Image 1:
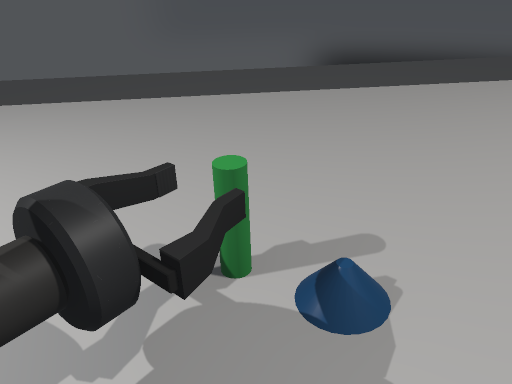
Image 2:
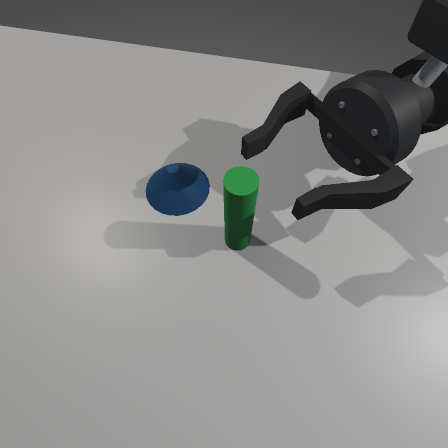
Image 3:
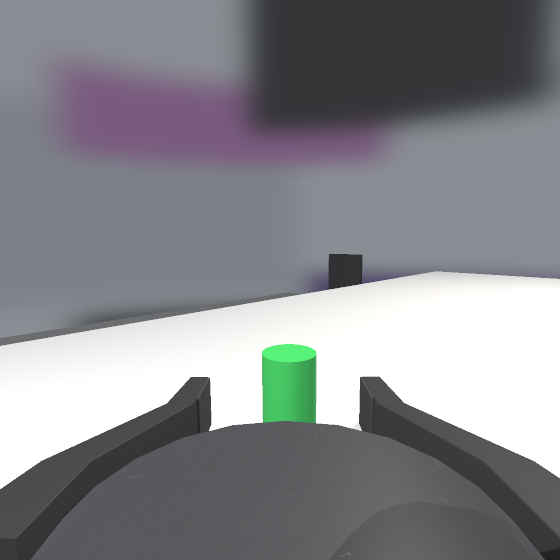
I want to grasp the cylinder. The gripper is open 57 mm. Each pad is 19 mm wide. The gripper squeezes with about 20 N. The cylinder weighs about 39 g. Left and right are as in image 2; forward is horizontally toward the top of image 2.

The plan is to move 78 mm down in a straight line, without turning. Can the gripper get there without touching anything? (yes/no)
no
